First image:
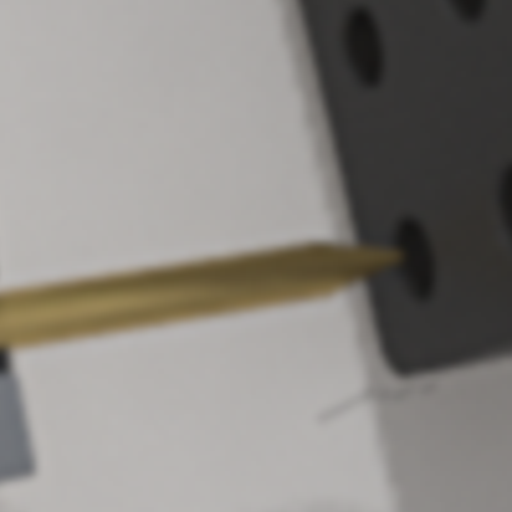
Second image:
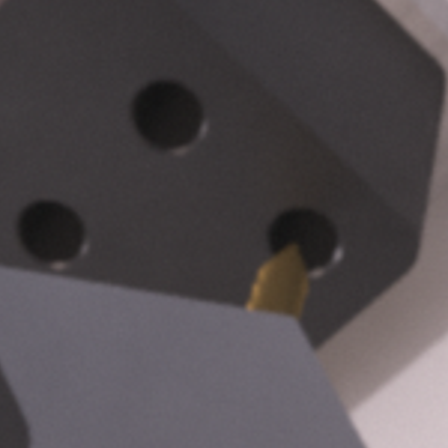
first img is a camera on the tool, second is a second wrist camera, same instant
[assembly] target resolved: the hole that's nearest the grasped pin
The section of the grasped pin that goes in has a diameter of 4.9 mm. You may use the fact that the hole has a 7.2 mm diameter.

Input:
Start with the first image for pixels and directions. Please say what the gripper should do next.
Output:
It's lined up and straight, so guide it straight in.

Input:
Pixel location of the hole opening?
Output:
[411, 260]

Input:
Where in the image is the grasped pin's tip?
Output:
[399, 256]

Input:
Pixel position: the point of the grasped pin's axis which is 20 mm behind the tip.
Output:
[182, 292]

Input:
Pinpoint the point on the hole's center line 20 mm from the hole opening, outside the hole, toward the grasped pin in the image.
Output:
[196, 296]

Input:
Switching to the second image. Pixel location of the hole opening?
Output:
[303, 242]

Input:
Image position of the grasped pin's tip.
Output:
[294, 247]

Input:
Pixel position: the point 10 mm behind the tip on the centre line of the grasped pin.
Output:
[279, 293]

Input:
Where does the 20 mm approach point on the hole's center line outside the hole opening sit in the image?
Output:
[275, 339]

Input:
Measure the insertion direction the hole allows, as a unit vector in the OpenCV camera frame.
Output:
[0.17, -0.56, 0.81]

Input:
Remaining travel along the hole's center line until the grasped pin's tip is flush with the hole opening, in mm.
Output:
1 mm

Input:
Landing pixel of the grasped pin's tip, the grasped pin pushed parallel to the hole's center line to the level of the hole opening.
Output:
[296, 241]

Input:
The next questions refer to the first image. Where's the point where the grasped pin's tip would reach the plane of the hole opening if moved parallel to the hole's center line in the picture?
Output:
[413, 254]

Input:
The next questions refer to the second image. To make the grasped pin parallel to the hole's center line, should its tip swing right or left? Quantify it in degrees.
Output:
Left, 1 deg
